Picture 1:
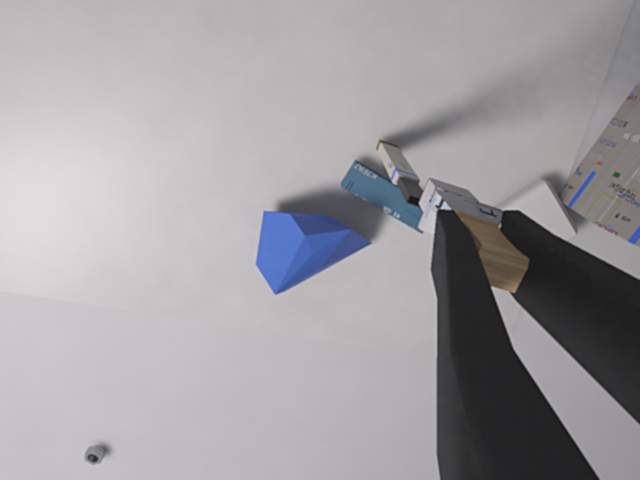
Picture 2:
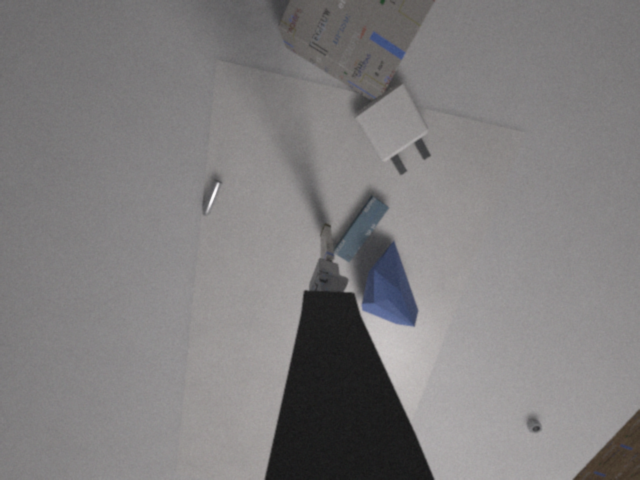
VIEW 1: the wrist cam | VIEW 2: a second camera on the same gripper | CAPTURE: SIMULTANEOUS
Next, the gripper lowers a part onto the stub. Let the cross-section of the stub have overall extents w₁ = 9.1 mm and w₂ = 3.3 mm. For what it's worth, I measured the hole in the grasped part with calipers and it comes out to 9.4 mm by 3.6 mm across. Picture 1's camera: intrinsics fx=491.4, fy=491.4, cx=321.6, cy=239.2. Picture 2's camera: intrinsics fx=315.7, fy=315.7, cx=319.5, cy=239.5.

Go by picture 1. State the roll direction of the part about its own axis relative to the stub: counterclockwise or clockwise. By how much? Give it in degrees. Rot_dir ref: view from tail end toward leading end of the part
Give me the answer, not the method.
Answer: counterclockwise, 1°
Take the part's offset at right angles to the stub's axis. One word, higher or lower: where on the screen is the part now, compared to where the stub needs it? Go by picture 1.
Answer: higher
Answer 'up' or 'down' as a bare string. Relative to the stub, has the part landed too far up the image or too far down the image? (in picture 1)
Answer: up
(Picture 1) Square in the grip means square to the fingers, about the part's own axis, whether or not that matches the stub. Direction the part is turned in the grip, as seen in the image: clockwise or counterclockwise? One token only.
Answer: clockwise
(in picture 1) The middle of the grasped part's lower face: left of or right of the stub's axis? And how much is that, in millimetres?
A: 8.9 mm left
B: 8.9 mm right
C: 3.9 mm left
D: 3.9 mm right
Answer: B
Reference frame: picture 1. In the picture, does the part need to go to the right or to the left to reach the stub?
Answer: It needs to go to the left.
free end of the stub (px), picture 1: (419, 203)
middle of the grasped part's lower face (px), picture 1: (443, 197)
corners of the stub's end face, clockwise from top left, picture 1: (411, 198), (428, 204), (426, 208), (409, 202)
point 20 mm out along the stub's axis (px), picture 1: (428, 220)
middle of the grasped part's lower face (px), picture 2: (323, 274)
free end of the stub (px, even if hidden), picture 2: (328, 287)
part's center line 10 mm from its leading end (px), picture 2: (323, 282)
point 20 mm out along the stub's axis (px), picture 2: (329, 305)
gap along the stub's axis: 2.4 mm
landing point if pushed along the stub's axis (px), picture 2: (323, 272)
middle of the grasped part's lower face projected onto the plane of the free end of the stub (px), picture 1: (442, 195)
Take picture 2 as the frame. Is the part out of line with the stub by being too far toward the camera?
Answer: Yes
